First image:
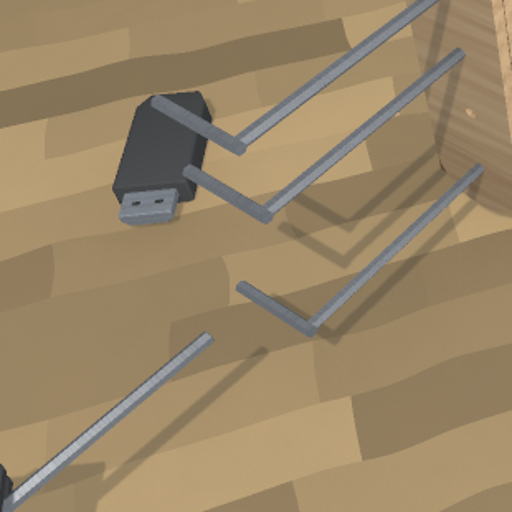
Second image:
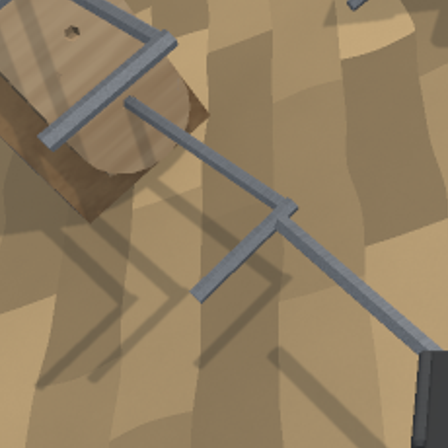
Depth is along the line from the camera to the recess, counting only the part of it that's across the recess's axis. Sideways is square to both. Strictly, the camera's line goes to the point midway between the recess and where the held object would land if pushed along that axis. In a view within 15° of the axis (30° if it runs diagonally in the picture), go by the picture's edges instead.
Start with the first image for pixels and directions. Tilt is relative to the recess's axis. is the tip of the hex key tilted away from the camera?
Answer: no
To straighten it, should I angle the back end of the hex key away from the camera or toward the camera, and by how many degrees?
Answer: Toward the camera, 5 degrees
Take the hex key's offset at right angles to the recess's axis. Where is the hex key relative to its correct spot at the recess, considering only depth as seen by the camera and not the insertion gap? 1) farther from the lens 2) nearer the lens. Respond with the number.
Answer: 1
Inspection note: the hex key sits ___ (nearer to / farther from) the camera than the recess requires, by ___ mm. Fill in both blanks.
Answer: Farther from, 8.7 mm
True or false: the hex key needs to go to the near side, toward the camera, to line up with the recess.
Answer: True
